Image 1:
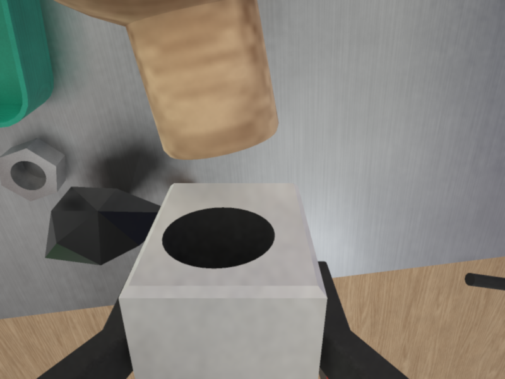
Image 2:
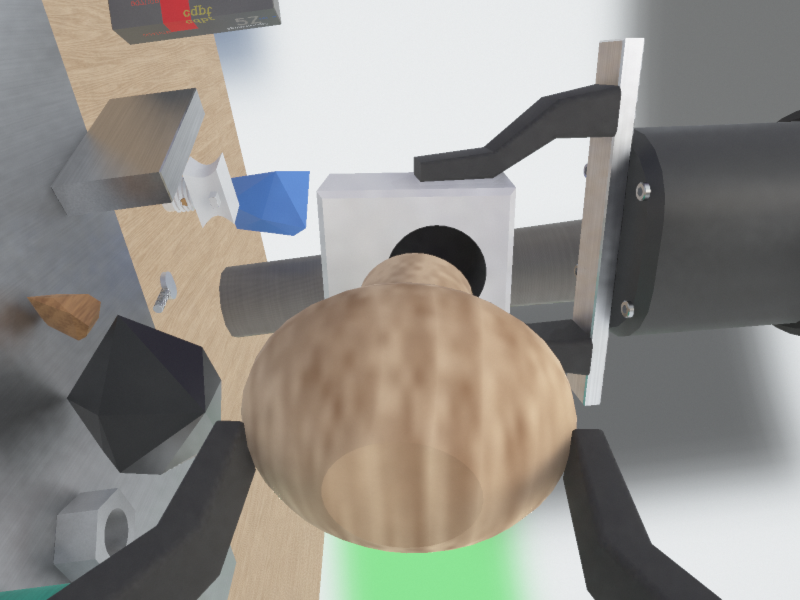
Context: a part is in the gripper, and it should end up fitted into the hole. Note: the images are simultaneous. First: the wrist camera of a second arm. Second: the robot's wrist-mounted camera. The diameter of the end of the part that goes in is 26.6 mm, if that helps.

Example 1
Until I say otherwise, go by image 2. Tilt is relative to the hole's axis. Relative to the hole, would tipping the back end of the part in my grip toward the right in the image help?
Yes

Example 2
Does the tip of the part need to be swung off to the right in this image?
No.

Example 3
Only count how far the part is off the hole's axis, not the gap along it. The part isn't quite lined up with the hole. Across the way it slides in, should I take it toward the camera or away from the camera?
away

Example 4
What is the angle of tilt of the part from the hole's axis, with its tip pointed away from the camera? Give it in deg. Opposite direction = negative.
-11

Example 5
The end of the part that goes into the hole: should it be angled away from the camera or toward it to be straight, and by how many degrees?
Away from the camera, 11°

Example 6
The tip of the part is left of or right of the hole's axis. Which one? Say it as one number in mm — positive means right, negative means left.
-5.4

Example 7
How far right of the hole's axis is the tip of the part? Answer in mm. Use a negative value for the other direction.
-5.4

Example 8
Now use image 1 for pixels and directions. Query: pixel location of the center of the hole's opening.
[219, 233]

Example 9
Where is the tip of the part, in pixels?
[222, 139]

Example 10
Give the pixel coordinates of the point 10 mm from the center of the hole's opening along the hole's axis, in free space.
[217, 196]

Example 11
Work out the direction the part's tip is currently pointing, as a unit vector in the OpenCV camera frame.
[0.20, 0.90, 0.39]

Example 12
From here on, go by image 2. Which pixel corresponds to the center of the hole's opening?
[436, 274]

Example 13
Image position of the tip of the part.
[415, 300]

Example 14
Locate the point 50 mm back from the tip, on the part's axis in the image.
[403, 469]

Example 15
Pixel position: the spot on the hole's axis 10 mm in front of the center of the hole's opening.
[437, 287]

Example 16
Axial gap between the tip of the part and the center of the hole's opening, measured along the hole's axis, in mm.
21.9 mm

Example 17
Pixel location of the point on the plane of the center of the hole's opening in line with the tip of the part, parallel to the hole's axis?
[415, 270]

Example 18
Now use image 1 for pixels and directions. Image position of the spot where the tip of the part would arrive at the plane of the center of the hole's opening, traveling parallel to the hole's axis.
[225, 222]
